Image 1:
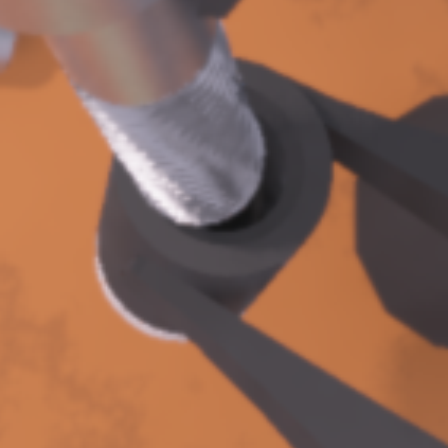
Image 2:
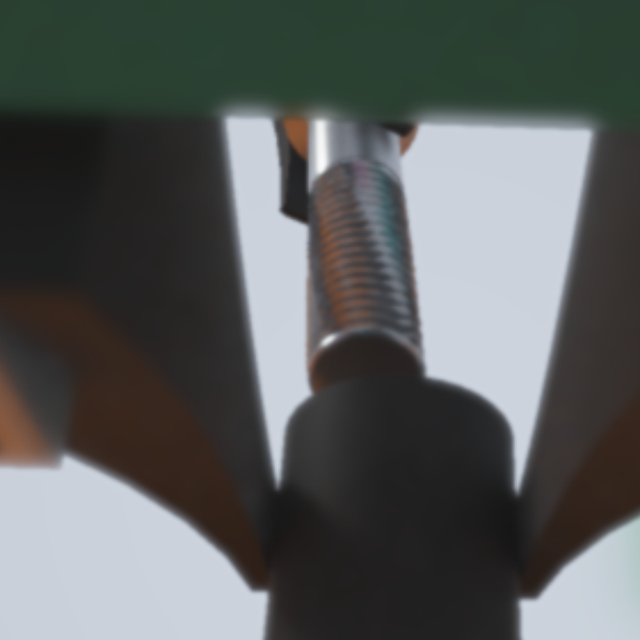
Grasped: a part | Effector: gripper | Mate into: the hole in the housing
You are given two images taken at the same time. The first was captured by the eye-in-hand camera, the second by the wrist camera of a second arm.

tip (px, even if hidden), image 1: (199, 160)
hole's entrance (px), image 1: (223, 162)
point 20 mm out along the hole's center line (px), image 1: (244, 120)
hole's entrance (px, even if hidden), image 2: (399, 444)
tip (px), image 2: (366, 379)
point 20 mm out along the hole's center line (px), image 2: (403, 318)
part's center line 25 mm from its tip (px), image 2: (360, 270)
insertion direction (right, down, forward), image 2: [-0.02, 0.84, -0.55]
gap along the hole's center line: 11.6 mm
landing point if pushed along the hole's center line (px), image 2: (362, 453)
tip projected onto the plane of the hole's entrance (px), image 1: (190, 182)

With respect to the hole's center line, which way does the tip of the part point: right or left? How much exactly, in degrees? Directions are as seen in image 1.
14° right

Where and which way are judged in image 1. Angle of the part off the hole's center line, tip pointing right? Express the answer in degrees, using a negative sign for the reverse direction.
14

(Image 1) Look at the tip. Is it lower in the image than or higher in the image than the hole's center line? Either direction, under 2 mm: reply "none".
lower

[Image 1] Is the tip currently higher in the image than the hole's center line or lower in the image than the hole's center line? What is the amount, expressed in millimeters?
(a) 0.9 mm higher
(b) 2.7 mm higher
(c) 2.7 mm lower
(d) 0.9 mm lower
c

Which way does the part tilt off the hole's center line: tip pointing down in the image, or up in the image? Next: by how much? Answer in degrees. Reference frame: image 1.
3° down

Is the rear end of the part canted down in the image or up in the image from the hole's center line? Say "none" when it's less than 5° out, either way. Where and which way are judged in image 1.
none
